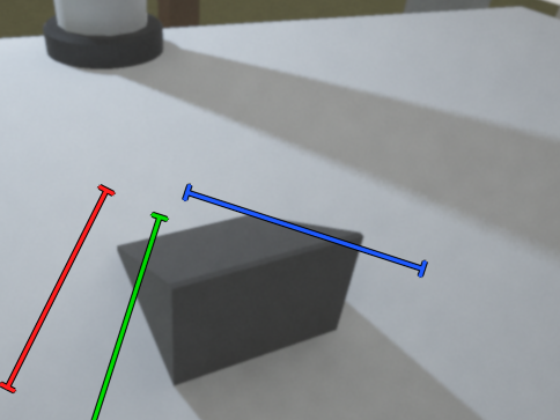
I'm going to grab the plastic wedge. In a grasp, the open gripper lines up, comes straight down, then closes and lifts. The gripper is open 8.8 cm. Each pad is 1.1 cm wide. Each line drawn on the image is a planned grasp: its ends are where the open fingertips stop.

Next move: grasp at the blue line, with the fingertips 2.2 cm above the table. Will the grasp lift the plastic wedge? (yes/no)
no
